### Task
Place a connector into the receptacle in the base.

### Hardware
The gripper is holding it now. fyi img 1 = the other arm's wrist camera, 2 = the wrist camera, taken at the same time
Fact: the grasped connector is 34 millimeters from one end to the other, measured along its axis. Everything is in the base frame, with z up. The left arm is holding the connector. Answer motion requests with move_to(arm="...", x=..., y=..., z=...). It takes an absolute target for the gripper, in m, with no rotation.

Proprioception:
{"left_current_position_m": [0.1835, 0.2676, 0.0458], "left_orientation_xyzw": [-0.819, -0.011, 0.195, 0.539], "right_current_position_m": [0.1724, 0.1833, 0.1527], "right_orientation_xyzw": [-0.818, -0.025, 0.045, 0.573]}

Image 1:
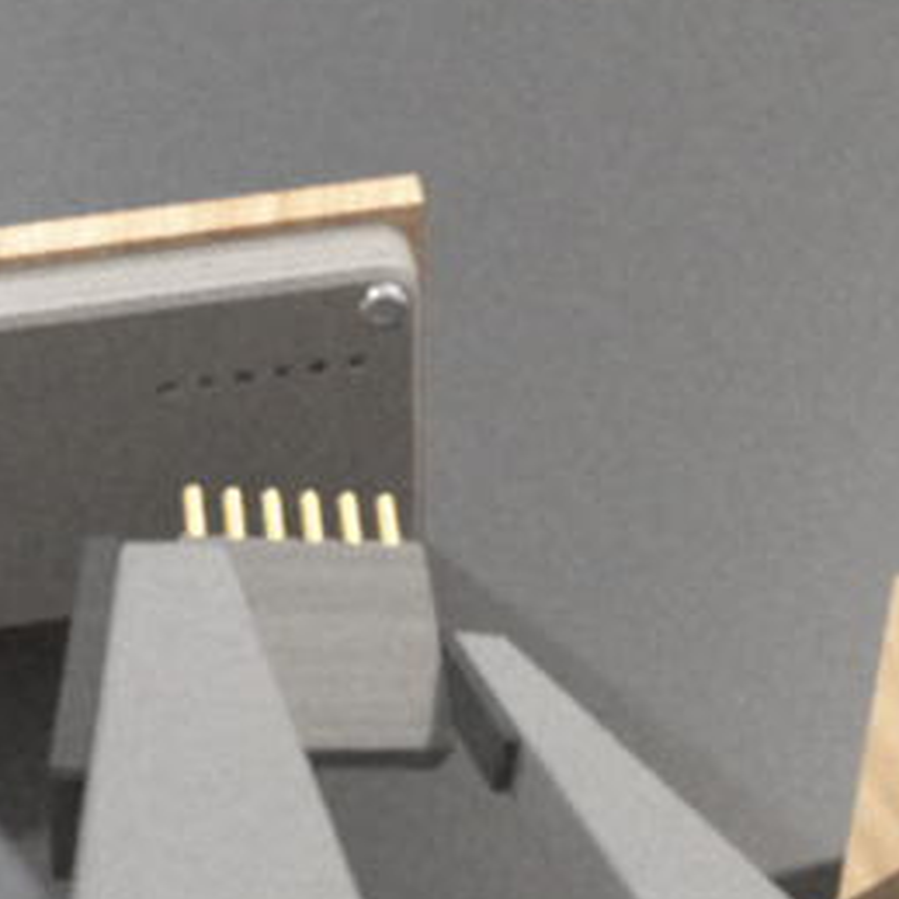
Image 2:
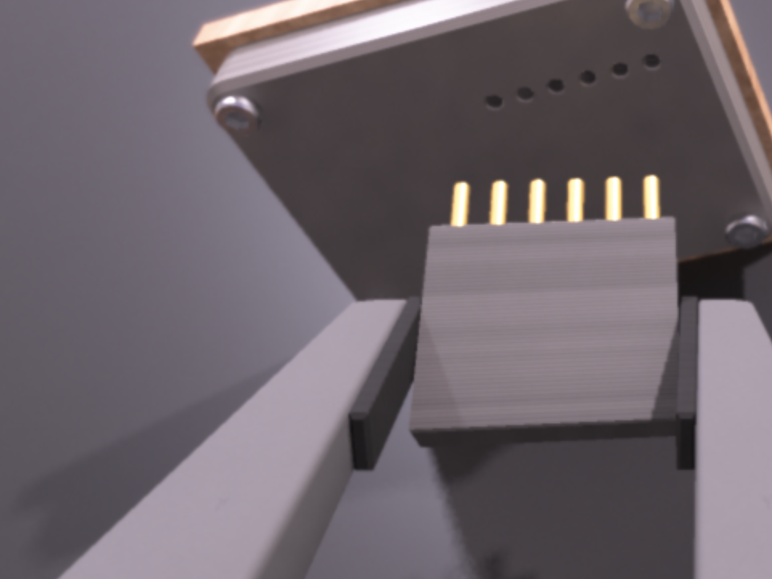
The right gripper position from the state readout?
[0.1724, 0.1833, 0.1527]
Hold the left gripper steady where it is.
move_to(arm="left", x=0.1835, y=0.2676, z=0.0458)
